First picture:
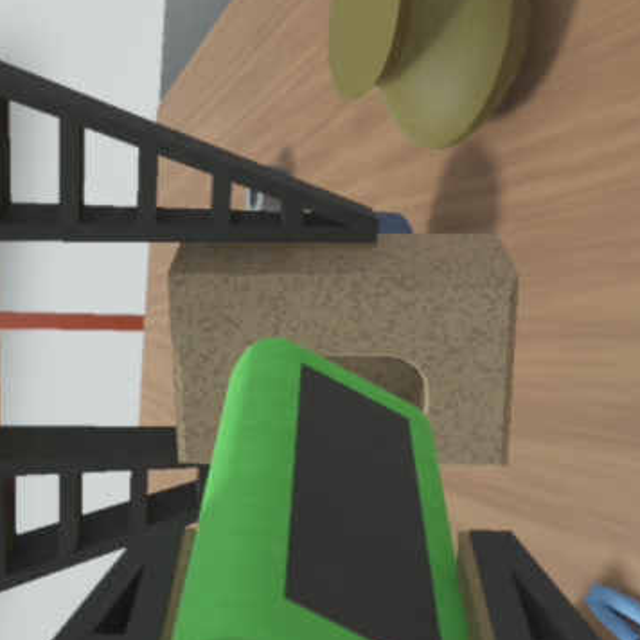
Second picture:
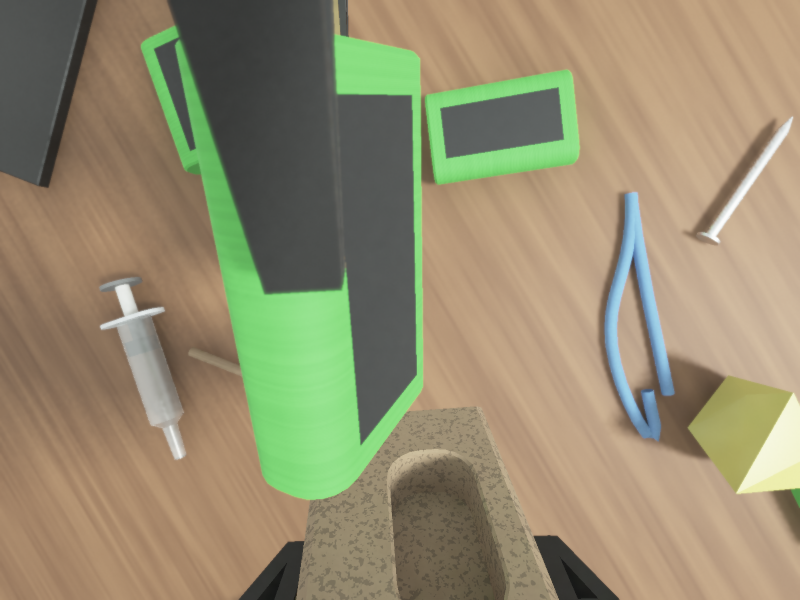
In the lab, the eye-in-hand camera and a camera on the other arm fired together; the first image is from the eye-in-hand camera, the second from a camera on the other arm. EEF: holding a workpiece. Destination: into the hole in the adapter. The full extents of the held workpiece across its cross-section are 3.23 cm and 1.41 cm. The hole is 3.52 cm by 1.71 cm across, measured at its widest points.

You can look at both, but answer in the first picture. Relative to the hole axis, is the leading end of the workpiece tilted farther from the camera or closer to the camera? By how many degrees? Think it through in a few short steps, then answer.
If it were straight, the workpiece would be seen about 34° from end-on
It's seen about 34° from end-on
Its rear end leans 34 - 34 = 0°
Answer: 0°

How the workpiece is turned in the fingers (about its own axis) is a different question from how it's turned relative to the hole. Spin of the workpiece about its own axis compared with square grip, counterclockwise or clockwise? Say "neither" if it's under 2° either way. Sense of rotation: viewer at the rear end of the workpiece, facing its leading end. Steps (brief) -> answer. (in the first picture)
Across its leading end, its midline runs from (243, 360) to (416, 450)
Square in the fingers, that would run from (232, 404) to (431, 407)
So it's rolled about 30° clockwise
Answer: clockwise

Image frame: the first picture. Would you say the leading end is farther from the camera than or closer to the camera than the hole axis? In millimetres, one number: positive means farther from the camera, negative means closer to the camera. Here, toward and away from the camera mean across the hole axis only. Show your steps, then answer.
The first picture: leading end at (331, 406), hole at (330, 398)
The second picture: leading end at (352, 421), hole at (440, 520)
Let g be the gap along the axis, d the offset away from the first picture's camera, and s the offset to the right in the first picture
s ≈ 0.1 mm
In the first picture it looks 1.2 mm out along the axis: 0.56 g + 0.83 d = 1.2
In the second picture it looks -13.8 mm across the axis (right is positive): 0.98 d - 0.17 s = -13.8
Solving: g = 23.0 mm, d = -14.1 mm
Answer: -14.1

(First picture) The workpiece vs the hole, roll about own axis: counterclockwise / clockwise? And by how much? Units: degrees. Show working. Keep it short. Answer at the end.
Across its leading end, its midline runs from (243, 360) to (416, 450)
Matched to the hole, that would run from (232, 404) to (431, 407)
So it's rolled about 30° clockwise
Answer: 30° clockwise

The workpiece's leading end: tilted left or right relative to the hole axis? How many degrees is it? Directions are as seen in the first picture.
1° right

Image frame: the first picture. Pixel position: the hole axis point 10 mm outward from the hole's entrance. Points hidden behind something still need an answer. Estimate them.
(331, 431)

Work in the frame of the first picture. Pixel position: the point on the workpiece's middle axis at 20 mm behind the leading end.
(330, 497)

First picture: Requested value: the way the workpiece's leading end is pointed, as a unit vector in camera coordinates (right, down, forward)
[0.06, -0.26, 0.96]

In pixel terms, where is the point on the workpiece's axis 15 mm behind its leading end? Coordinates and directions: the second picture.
(345, 337)

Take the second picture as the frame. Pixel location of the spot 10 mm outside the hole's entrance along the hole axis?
(440, 477)

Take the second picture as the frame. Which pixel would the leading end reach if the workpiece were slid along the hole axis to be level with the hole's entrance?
(362, 527)

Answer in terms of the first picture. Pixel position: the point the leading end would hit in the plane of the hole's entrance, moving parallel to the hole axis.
(329, 330)

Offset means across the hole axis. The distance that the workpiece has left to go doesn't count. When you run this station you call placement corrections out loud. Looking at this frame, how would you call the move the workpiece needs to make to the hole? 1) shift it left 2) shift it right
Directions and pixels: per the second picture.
2

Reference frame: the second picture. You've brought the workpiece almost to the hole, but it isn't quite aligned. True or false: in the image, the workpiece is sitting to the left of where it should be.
True
